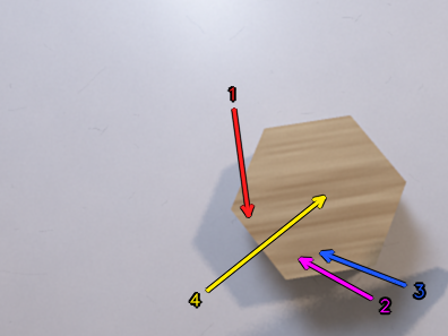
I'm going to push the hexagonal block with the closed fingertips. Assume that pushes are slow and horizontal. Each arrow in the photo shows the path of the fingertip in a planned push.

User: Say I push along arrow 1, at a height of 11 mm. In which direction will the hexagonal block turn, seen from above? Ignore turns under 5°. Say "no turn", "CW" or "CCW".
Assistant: CCW
